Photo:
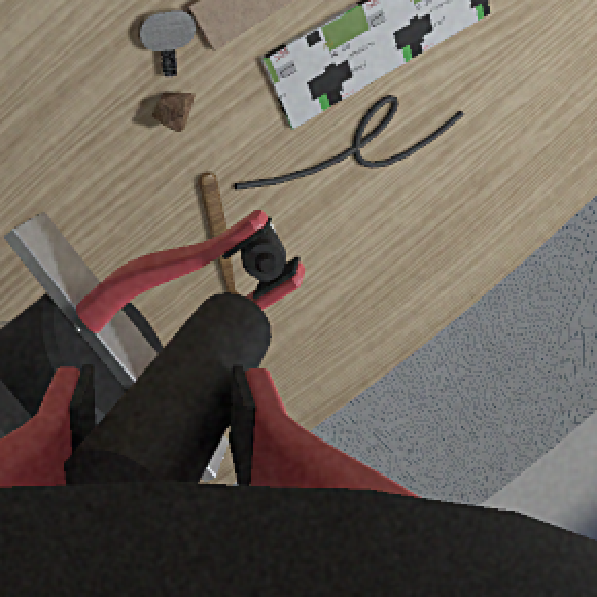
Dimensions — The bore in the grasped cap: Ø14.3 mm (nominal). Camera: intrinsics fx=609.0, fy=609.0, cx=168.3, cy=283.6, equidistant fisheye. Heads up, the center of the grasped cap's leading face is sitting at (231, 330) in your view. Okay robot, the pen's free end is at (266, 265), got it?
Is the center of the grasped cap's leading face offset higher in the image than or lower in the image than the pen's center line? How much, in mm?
2.6 mm lower
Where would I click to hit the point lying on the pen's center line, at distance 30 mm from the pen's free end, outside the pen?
(274, 289)
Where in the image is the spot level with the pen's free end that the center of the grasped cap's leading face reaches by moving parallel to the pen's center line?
(230, 273)
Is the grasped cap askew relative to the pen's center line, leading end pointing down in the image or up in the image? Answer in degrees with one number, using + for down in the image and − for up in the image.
-8
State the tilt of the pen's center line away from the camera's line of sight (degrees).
12
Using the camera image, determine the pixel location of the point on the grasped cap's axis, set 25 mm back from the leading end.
(192, 389)
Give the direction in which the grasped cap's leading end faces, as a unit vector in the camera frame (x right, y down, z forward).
[0.36, -0.34, 0.87]
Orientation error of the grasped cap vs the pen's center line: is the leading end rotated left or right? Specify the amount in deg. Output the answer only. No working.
16 degrees right
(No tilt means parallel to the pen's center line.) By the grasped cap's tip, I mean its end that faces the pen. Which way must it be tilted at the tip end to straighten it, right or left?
left
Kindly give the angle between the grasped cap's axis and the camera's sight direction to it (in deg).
29
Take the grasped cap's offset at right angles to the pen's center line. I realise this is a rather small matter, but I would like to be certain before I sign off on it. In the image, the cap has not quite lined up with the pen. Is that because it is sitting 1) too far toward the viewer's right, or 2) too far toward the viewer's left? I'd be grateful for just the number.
2
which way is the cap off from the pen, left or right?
left
